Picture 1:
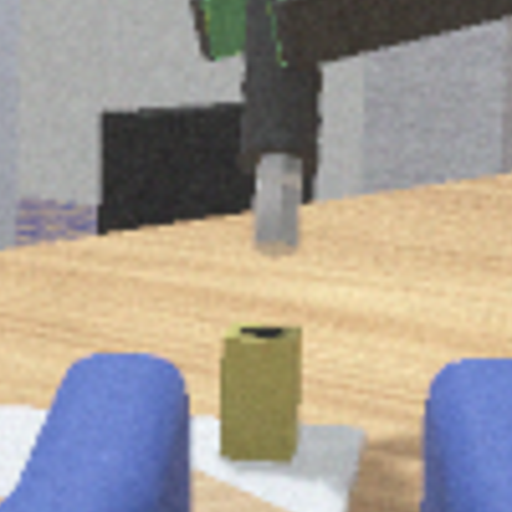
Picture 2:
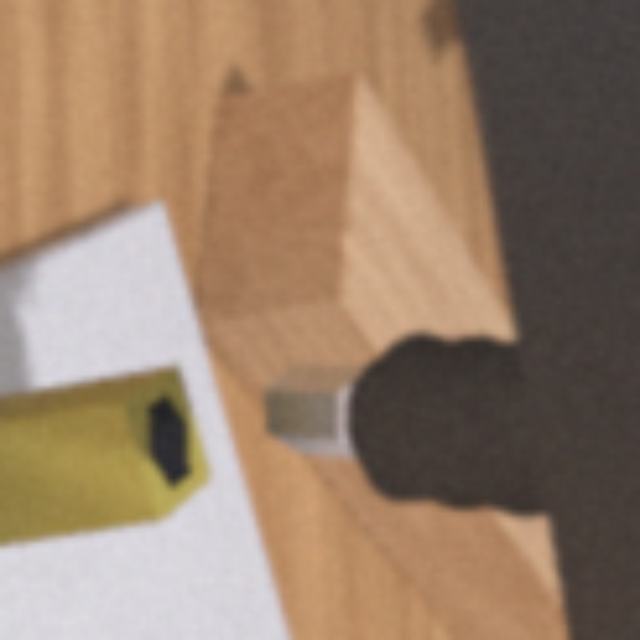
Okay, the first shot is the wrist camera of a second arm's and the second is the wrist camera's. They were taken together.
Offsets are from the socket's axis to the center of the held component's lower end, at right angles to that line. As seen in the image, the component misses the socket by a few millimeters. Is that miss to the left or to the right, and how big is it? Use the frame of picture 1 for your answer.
To the right, 1.4 mm
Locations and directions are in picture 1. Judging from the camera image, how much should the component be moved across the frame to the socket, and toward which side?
1.4 mm toward the left
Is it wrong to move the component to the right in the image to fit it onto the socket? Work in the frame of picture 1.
Yes
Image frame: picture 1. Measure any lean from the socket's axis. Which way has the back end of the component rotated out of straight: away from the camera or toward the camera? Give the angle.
Away from the camera, 30°
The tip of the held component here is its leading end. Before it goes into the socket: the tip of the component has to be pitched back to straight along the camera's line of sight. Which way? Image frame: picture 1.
Away from the lens
